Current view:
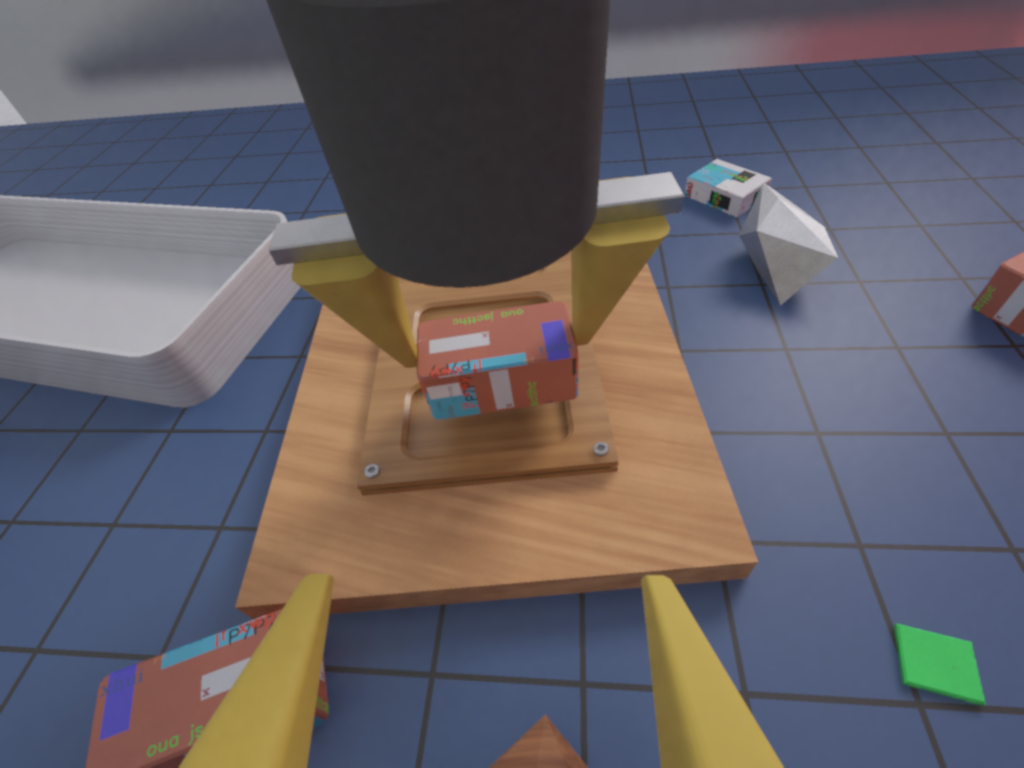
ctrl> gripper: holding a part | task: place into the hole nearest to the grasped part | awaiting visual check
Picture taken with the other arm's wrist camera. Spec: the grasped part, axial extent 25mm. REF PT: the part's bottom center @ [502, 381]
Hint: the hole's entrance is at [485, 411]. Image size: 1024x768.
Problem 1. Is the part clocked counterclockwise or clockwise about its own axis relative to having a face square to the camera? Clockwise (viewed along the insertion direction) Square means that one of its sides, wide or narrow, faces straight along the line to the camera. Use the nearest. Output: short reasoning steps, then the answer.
Across its bottom, its midline runs from [434, 392] to [571, 371]
Square to the camera, that would run from [434, 394] to [570, 368]
So it's rolled about 3° clockwise
Answer: Clockwise

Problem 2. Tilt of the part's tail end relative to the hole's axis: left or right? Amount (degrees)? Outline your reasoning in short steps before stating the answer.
Bottom at [502, 381]
20 mm back along its center line: [496, 347]
If it were straight, that would be at [496, 346]
The difference has a component of 1.0 px left
At about 2.71 px/mm, that's 1.0 / 2.71 = 0.4 mm
Its tail end leans asin(0.4 / 20) = 1° that way, so its bottom points right
Answer: Left, 1 degree

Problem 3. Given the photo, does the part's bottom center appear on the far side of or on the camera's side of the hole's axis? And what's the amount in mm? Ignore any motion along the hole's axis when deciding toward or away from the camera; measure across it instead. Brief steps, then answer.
Bottom at [502, 381], hole at [485, 411]
Gap along the axis ≈ 9.6 mm
Pushed straight in, it lands at [505, 397]
Its miss has a component of 10.3 px away from the camera
Scale that way ≈ 1.88 px/mm
Offset = 10.3 / 1.88 = 5.5 mm
Answer: Far side, 5.5 mm

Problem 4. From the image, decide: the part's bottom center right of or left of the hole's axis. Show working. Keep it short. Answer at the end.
Bottom at [502, 381], hole at [485, 411]
Gap along the axis ≈ 9.6 mm
Pushed straight in, it lands at [505, 397]
Its miss has a component of 21.5 px right
Scale that way ≈ 2.45 px/mm
Offset = 21.5 / 2.45 = 8.8 mm
Answer: Right

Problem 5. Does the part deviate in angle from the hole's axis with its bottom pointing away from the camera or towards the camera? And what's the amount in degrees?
Away, 2 degrees

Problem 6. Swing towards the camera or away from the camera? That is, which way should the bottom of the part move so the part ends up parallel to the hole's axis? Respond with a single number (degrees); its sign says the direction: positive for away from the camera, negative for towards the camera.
-2

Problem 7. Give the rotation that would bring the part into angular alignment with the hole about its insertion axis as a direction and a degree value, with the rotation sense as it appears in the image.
clockwise 3 deg

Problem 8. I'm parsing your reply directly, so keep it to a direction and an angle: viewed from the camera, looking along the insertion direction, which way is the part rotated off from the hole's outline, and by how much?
counterclockwise 3°

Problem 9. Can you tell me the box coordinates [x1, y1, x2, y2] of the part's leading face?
[434, 346, 577, 420]

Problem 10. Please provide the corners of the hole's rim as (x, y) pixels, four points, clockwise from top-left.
[411, 385], [560, 370], [570, 440], [403, 457]

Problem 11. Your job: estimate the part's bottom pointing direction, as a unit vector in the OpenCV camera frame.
[0.11, 0.62, 0.78]

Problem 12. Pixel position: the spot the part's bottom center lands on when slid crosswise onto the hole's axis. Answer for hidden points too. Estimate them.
[482, 396]
